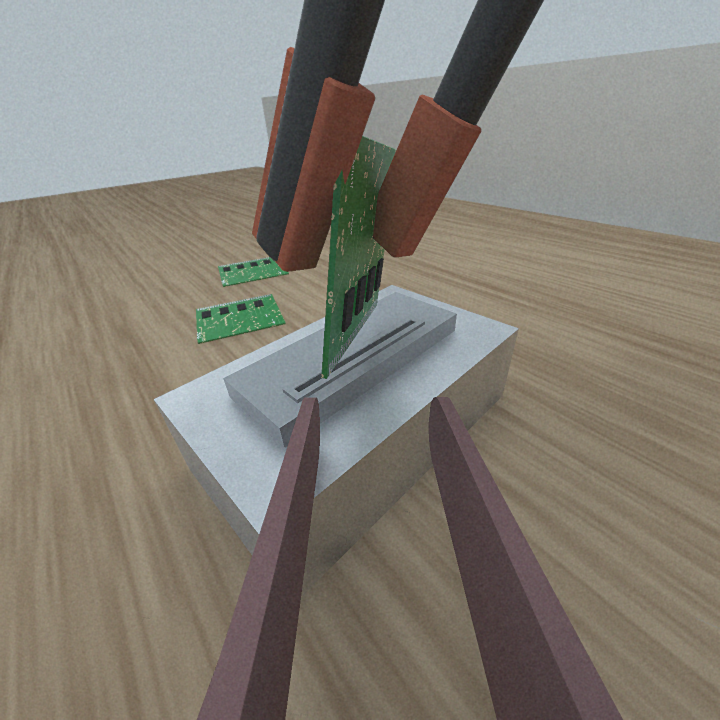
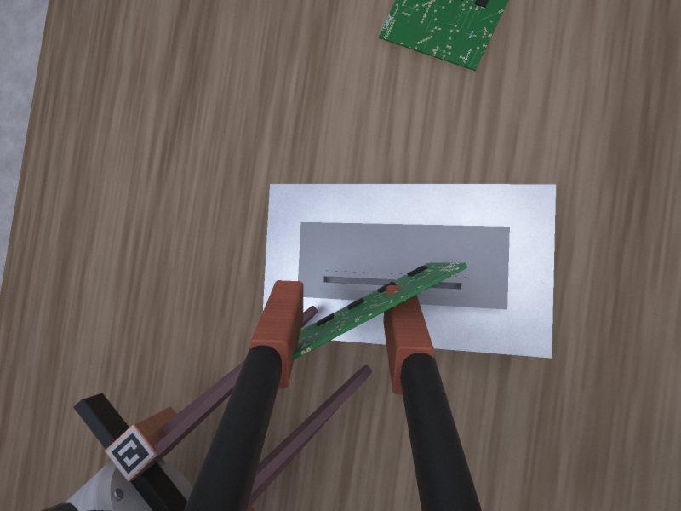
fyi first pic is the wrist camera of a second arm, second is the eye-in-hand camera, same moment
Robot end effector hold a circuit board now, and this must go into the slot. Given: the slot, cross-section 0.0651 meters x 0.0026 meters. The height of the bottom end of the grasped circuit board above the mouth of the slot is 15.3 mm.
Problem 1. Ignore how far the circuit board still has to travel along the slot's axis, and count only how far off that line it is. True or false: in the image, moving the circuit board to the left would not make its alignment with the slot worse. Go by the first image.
False
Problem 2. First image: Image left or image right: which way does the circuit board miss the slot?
Image left
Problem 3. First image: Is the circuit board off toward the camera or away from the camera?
toward the camera
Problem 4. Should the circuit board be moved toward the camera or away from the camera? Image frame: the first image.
away from the camera
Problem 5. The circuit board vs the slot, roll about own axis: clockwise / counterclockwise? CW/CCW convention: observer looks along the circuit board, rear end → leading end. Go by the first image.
counterclockwise
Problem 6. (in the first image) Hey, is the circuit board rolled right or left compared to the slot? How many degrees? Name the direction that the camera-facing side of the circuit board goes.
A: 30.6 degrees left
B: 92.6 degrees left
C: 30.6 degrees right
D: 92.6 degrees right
C
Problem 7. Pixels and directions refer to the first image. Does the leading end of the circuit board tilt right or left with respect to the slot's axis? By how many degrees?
9.1 degrees left
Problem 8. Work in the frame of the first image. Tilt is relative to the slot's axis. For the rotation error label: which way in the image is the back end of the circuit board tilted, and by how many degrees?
Right, 9.1°
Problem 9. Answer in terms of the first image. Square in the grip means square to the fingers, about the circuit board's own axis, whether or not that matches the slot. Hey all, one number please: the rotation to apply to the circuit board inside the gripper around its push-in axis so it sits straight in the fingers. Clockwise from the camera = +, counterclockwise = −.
30.6°
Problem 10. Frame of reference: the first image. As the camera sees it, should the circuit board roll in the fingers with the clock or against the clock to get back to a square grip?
with the clock
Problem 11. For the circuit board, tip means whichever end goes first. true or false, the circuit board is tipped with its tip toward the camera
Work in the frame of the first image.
true
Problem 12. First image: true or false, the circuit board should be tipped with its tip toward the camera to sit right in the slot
false
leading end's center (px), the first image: [355, 334]
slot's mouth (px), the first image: [362, 351]
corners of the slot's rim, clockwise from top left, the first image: [294, 388], [410, 319], [415, 321], [299, 391]
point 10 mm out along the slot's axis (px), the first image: [361, 329]
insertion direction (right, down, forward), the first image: [0.05, 0.81, 0.58]
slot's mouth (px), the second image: [390, 282]
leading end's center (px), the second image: [364, 298]
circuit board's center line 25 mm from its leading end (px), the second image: [367, 304]
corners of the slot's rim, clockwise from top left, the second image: [324, 276], [460, 283], [460, 289], [324, 282]
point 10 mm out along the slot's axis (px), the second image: [388, 282]
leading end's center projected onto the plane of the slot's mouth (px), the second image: [369, 296]
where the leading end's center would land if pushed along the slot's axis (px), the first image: [357, 369]
